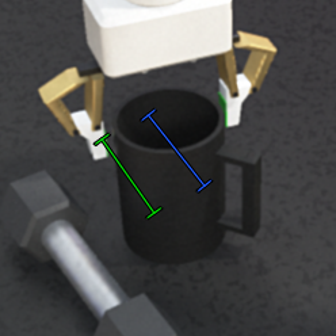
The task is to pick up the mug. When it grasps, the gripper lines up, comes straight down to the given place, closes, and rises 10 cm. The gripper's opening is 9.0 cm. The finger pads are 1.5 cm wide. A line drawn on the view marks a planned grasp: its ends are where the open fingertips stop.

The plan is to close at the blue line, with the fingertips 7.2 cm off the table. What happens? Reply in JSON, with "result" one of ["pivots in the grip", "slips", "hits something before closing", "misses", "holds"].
{"result": "holds"}
